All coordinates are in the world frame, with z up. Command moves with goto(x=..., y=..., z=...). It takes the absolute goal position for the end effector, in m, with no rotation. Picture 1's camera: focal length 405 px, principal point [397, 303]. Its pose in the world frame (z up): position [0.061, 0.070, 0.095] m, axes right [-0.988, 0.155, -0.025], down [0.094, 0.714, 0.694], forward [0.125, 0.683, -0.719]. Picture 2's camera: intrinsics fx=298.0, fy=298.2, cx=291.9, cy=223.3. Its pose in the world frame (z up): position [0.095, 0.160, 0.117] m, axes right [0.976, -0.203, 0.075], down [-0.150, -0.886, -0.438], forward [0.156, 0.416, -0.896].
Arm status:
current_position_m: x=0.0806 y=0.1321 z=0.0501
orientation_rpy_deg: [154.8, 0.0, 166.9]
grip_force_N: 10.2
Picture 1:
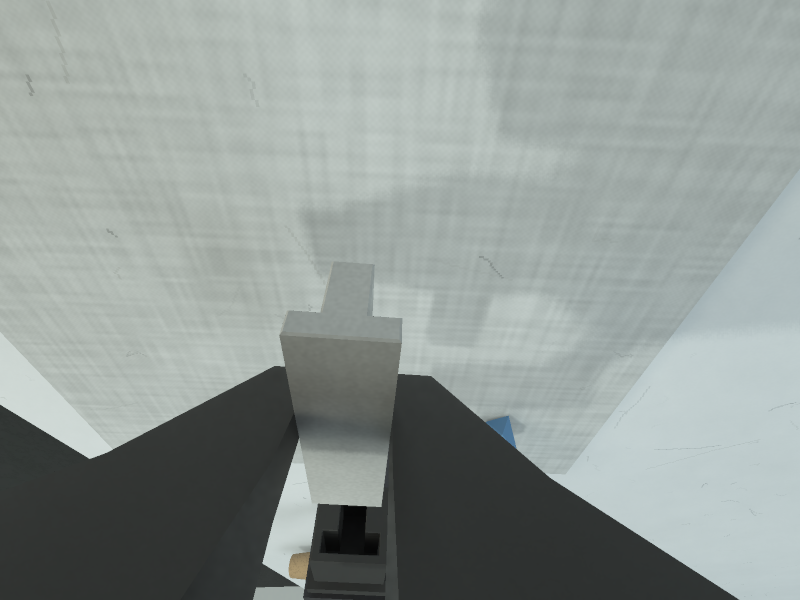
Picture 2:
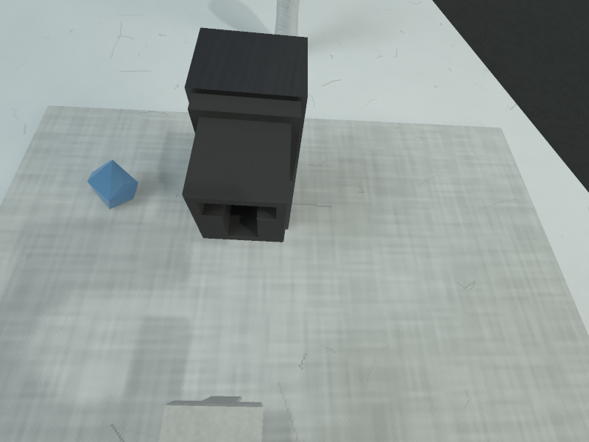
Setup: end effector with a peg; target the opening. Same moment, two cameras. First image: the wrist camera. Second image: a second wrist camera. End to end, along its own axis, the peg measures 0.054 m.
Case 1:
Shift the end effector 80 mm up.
goto(x=0.0806, y=0.1321, z=0.1301)
